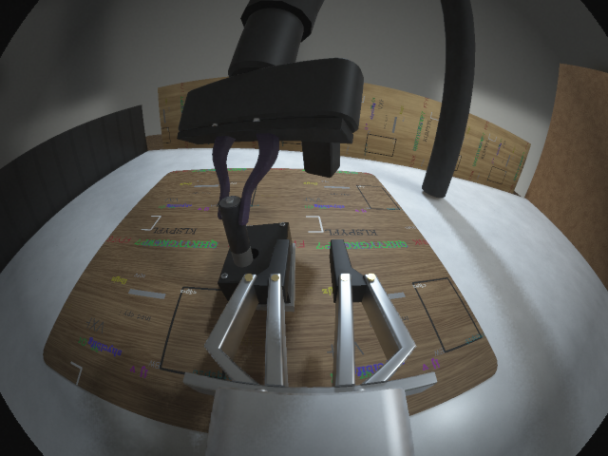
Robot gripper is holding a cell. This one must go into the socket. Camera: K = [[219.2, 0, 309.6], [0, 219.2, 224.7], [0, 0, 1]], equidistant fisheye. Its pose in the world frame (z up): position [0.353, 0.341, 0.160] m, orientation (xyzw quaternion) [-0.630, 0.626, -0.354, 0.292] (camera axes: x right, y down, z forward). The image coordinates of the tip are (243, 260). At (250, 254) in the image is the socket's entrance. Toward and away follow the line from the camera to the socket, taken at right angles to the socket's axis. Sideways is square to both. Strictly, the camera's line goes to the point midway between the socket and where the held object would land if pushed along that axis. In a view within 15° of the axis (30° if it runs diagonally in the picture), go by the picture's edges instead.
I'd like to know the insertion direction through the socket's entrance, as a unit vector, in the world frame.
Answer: [0.00, -0.17, -0.99]
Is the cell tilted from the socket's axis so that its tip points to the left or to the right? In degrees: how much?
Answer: Left, 4.8 degrees
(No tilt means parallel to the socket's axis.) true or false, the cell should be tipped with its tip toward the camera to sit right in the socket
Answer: true
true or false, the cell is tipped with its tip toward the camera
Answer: false
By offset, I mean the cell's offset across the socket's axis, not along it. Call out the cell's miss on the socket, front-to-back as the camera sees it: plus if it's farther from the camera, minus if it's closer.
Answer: -19.2 mm
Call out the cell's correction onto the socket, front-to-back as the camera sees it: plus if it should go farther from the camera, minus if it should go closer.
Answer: +19.2 mm
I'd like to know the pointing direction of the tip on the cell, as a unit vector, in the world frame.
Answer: [0.04, -0.05, -1.00]
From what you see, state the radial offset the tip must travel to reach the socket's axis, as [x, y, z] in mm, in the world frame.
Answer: [20.3, 1.8, -0.3]
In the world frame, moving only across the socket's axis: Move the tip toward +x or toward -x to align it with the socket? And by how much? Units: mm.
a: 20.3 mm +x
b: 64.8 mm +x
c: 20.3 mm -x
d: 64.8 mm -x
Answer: a
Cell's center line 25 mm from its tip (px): (237, 234)
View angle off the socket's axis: 50.2 degrees
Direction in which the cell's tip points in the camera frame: [-0.03, 0.79, 0.61]
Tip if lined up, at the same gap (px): (246, 242)
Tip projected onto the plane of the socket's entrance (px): (248, 272)
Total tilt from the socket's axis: 6.8 degrees
